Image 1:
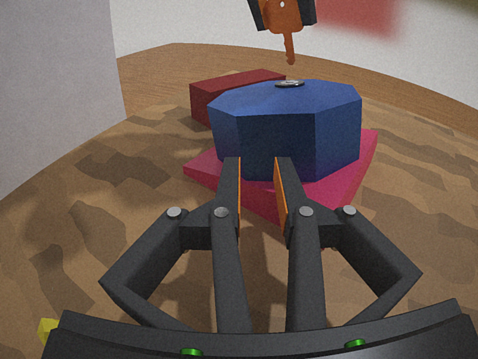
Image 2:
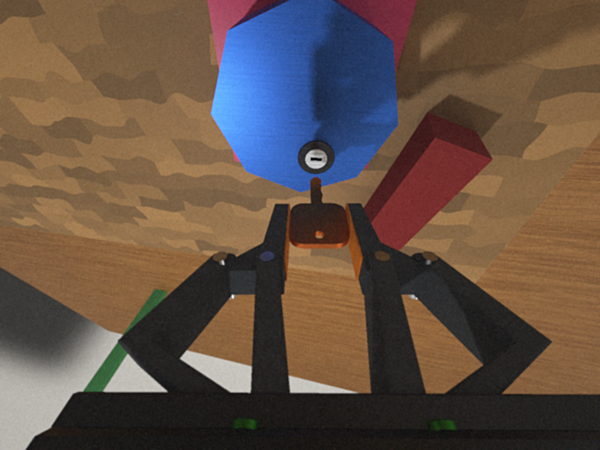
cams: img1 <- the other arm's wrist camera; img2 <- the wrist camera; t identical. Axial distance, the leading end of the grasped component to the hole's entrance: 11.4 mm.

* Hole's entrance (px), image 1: [289, 82]
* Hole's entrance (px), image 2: [316, 159]
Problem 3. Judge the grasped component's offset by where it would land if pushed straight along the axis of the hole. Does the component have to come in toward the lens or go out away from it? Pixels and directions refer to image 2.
in
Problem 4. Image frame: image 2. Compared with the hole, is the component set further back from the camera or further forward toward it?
Further back
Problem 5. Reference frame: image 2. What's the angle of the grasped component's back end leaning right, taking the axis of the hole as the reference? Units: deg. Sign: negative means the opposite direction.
1
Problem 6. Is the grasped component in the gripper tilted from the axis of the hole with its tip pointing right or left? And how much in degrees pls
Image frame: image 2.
Left, 1 degree
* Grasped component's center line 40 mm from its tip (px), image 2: [318, 232]
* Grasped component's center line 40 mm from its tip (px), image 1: [282, 8]
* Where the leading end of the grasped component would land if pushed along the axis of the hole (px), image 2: [315, 166]
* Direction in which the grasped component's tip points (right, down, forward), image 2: [0.01, -0.71, 0.70]
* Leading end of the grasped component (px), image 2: [315, 178]
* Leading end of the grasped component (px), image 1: [291, 65]
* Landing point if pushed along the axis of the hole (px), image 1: [292, 80]
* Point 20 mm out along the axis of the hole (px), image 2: [317, 181]
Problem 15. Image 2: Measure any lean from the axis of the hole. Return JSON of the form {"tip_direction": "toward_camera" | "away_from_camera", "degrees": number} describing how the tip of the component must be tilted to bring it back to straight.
{"tip_direction": "toward_camera", "degrees": 2}
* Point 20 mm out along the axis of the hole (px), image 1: [286, 53]
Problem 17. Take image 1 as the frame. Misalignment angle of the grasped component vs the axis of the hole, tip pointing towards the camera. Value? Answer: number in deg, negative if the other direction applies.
-2
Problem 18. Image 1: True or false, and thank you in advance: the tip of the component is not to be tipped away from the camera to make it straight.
True
